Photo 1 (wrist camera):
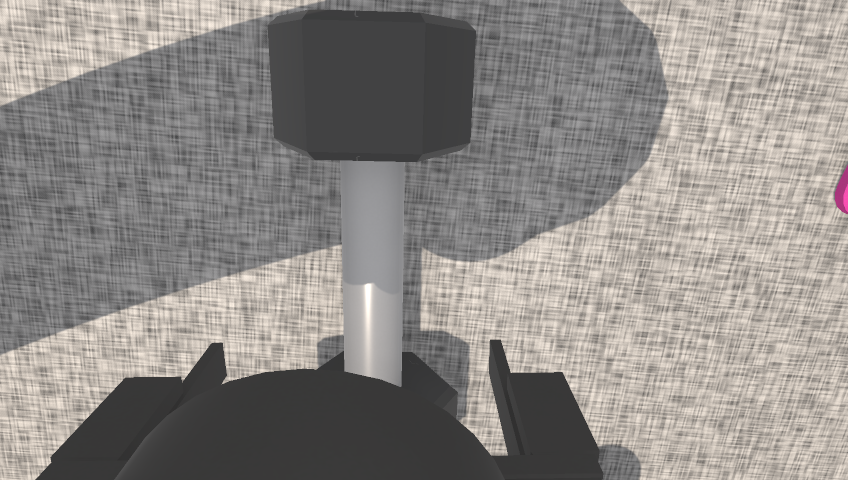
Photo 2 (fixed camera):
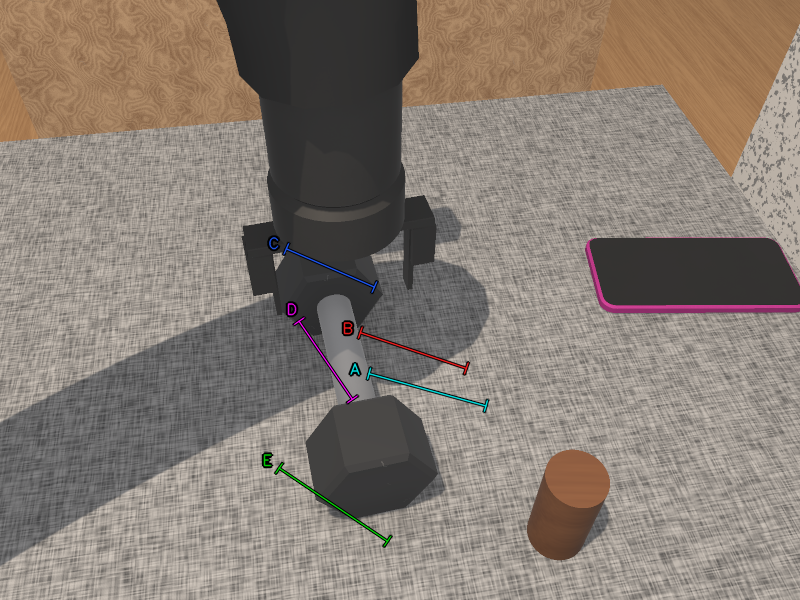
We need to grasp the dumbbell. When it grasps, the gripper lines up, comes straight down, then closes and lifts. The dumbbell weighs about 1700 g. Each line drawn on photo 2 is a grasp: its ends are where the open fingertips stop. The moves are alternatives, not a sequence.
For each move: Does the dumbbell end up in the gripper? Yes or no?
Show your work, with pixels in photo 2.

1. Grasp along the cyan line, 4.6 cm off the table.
Open fingertips: (369, 373) and (485, 405)
Way in: clear.
Between the pads: nothing. They close 0.6 cm short of it.
Answer: No

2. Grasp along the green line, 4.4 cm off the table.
Open fingertips: (279, 468) and (387, 541)
Way in: clear.
Between the pads: nothing. They close 0.2 cm to the side of it.
Answer: No
